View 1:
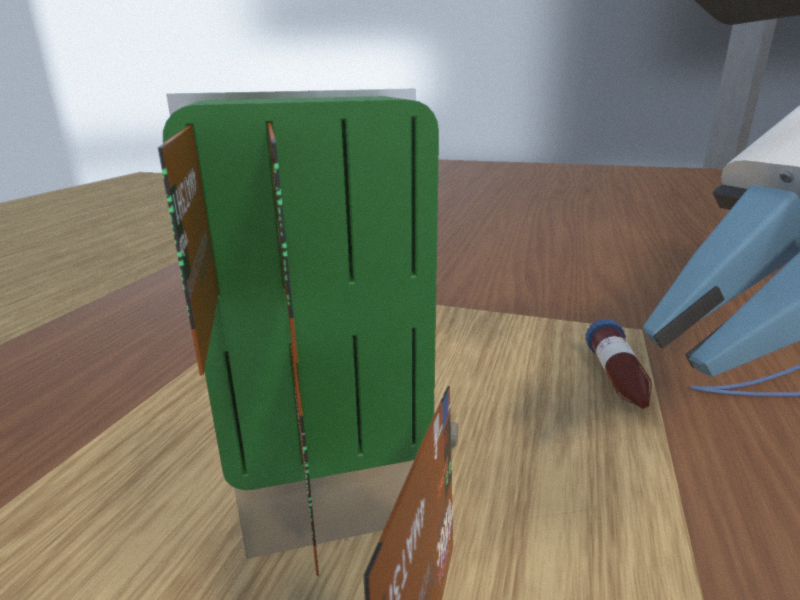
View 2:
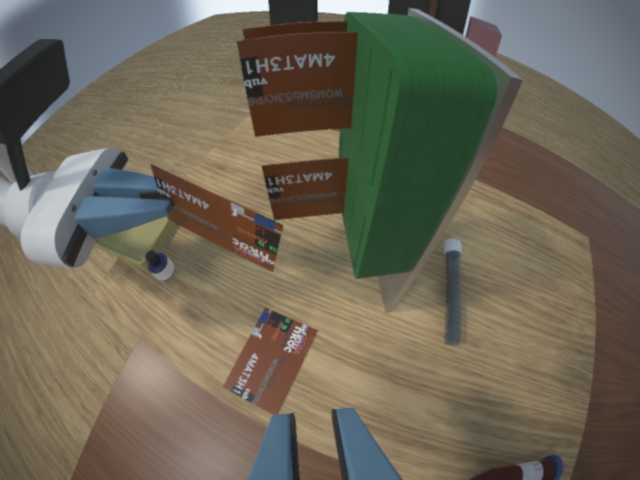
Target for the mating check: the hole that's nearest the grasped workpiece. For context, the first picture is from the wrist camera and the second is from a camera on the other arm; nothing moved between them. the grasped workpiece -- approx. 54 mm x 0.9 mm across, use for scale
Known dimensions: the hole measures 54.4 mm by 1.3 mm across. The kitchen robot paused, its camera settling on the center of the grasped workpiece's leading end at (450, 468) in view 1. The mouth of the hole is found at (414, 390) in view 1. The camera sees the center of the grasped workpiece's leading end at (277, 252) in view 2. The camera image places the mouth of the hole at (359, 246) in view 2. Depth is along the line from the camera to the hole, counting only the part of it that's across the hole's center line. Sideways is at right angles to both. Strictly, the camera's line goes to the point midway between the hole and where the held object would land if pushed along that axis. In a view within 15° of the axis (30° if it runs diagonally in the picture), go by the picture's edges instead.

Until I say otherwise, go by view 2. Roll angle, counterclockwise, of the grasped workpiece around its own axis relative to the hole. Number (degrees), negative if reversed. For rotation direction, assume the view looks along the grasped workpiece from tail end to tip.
1
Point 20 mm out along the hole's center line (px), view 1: (428, 419)
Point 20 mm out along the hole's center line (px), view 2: (324, 250)
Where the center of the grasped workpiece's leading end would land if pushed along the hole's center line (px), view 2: (358, 243)
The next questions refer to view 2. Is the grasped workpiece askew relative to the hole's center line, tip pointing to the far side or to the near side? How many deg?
2° to the near side
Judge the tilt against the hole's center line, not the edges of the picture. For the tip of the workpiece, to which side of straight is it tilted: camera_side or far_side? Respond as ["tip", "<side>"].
["tip", "camera_side"]
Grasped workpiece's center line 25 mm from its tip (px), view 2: (238, 233)
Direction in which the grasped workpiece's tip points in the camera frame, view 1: [0.24, -0.15, 0.96]
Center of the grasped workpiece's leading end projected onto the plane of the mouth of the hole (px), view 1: (410, 388)
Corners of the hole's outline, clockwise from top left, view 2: (364, 218), (365, 220), (354, 267), (354, 265)
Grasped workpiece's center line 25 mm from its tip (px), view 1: (437, 513)
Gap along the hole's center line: 46.8 mm
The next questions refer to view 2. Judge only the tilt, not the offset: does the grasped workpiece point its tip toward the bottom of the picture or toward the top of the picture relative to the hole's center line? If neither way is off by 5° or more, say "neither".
Down
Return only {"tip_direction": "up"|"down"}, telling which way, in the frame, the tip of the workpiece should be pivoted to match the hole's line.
{"tip_direction": "up"}
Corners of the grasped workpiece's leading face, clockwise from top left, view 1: (447, 390), (450, 390), (453, 543), (450, 542)
